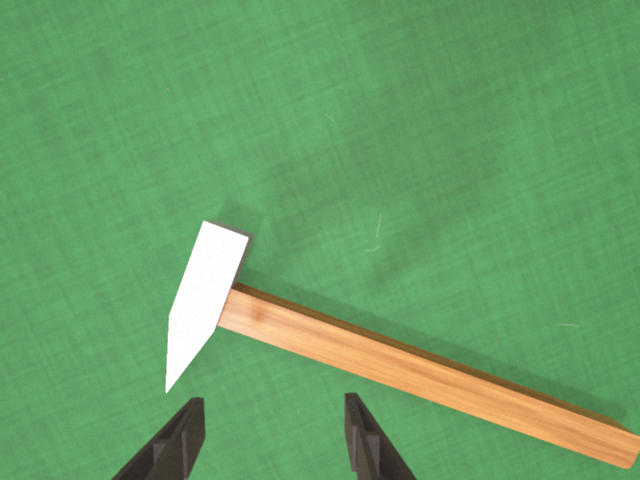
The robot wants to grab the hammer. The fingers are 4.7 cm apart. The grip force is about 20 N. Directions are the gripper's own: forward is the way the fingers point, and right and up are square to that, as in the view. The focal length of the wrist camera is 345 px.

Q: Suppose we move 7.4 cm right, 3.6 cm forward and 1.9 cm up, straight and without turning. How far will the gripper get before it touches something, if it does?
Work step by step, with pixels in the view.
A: Path of the gripper's tip: (275, 415) to (447, 322)
Height above the table: 6.2 cm to 2.6 cm
Nothing is in the way.
Answer: All the way

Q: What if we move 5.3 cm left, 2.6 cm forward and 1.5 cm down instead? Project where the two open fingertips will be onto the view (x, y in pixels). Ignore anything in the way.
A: (92, 417) and (209, 413)

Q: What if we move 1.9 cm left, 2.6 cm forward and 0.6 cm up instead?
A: (176, 366) and (292, 363)

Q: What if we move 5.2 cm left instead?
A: (44, 423) and (190, 418)

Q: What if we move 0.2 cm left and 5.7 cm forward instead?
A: (233, 348) and (327, 346)

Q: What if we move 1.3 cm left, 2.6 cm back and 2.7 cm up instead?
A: (120, 378) and (307, 373)
